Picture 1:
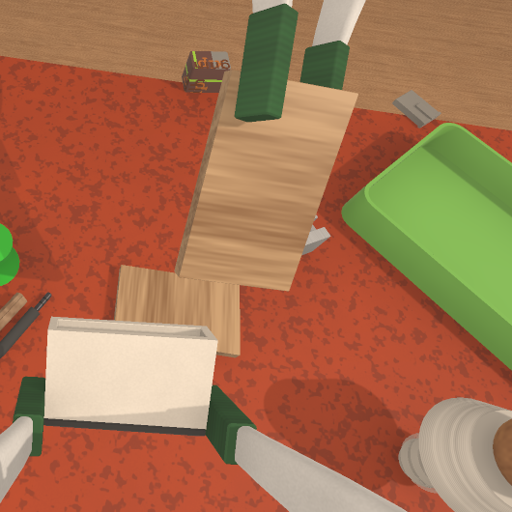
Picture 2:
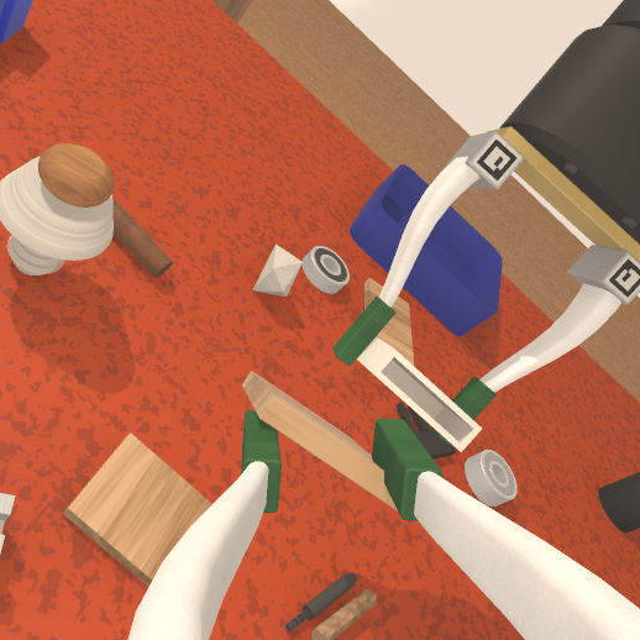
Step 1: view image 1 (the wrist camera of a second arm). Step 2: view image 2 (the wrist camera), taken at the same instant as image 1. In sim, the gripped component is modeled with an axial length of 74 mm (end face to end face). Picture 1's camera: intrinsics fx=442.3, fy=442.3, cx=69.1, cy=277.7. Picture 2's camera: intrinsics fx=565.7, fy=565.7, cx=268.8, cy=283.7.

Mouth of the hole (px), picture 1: x=130, y=327
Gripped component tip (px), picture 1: x=231, y=281
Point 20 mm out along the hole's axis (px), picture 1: x=135, y=267
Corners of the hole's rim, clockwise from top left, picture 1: x=58, y=319, x=200, y=328, x=207, y=336, x=56, y=327
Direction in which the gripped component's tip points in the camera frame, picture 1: [-0.15, 0.93, 0.34]
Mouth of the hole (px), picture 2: x=428, y=401
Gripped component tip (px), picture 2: x=295, y=410
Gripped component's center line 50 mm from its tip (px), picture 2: x=321, y=438
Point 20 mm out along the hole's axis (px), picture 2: x=448, y=417
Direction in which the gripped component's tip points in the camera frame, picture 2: [-0.11, 0.06, 0.99]
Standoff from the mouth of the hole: 9 mm
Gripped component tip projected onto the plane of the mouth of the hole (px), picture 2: x=291, y=403
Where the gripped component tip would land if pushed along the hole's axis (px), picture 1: x=228, y=303
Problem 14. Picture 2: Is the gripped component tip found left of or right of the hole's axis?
Left
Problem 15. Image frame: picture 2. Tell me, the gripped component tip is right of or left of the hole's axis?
Left
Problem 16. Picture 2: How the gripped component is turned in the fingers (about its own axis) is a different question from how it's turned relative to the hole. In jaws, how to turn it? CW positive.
-30°
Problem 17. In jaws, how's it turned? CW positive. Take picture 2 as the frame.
+30°
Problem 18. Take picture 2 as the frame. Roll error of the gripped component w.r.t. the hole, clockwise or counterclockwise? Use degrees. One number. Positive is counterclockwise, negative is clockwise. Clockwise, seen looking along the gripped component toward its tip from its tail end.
7
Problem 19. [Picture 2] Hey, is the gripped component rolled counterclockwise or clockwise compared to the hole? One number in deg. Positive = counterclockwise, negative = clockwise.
7
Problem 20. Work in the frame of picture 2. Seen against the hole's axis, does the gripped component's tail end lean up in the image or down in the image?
Up
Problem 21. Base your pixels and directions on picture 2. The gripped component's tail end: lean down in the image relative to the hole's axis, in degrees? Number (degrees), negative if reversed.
-9
